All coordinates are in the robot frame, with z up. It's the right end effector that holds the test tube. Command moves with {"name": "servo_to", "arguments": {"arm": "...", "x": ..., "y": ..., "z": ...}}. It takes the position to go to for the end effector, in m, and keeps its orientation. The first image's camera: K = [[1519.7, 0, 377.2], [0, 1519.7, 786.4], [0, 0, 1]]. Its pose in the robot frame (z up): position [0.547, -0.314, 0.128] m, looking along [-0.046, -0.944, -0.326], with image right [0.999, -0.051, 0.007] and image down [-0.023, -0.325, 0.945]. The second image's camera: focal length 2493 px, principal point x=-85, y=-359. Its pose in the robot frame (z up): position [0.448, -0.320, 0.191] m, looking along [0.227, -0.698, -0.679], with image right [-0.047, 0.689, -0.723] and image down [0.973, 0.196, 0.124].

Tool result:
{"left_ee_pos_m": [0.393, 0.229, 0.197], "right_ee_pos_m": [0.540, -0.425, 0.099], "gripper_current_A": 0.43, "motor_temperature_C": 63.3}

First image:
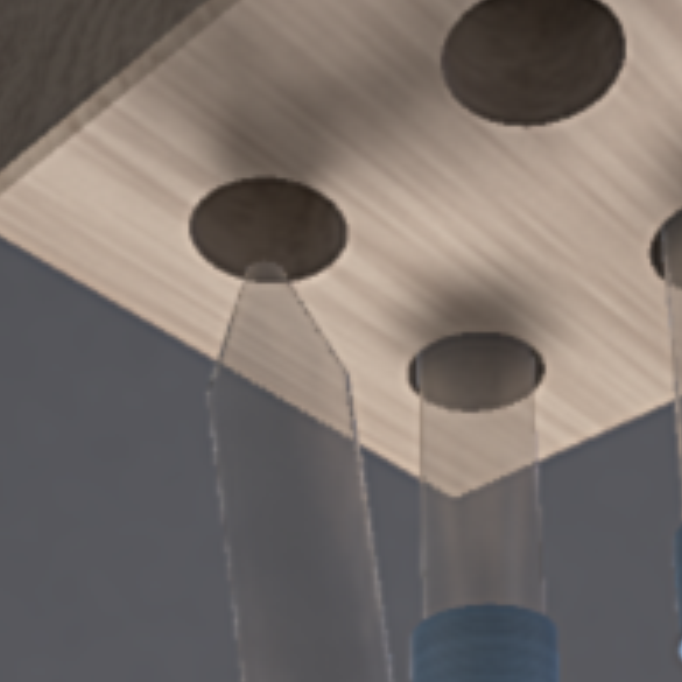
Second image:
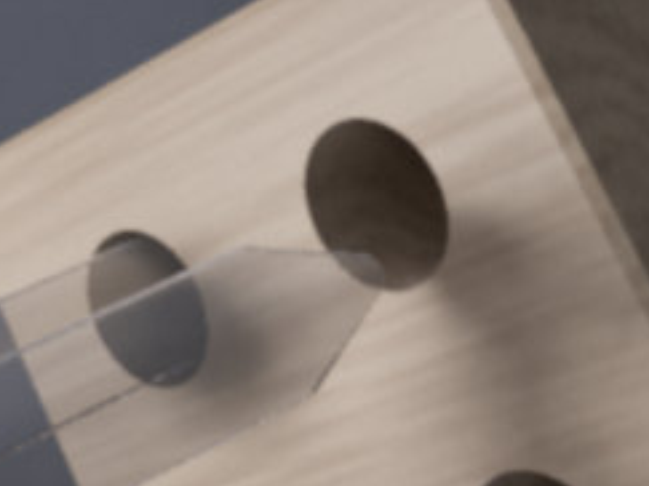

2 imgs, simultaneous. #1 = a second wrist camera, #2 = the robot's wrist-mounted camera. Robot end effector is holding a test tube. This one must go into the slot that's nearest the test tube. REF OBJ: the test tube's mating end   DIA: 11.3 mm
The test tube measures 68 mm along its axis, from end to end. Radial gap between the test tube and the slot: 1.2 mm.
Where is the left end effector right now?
[0.393, 0.229, 0.197]
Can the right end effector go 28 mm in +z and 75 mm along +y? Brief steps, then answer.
Now at [0.540, -0.425, 0.099]
Move by [0.000, 0.075, 0.028]
x: 0.540 + 0.000 = 0.540
y: -0.425 + 0.075 = -0.350
z: 0.099 + 0.028 = 0.127
Answer: {"name": "servo_to", "arguments": {"arm": "right", "x": 0.540, "y": -0.350, "z": 0.127}}
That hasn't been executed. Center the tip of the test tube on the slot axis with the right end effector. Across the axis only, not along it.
{"name": "servo_to", "arguments": {"arm": "right", "x": 0.540, "y": -0.431, "z": 0.099}}
